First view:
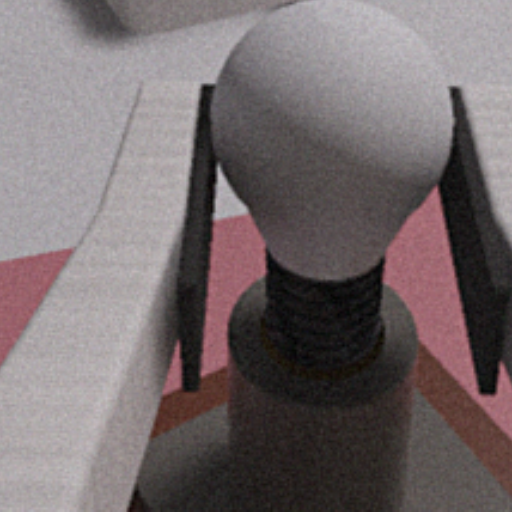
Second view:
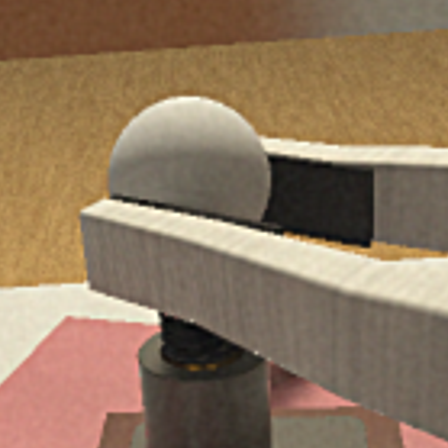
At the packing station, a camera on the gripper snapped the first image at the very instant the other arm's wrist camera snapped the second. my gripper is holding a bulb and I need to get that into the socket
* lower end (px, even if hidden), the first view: (322, 325)
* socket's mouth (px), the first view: (322, 328)
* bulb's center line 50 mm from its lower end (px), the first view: (334, 28)
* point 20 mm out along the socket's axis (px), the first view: (326, 220)
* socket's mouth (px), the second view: (202, 349)
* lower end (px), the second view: (201, 348)
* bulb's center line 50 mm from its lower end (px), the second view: (184, 110)
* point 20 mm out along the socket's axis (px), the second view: (196, 260)
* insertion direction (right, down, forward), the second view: [0.06, 0.86, 0.50]
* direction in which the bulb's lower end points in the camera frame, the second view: [0.06, 0.87, 0.50]
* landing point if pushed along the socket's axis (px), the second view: (201, 348)
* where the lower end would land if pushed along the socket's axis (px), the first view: (322, 326)

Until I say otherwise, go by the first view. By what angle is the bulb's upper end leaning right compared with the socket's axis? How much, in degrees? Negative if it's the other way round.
0
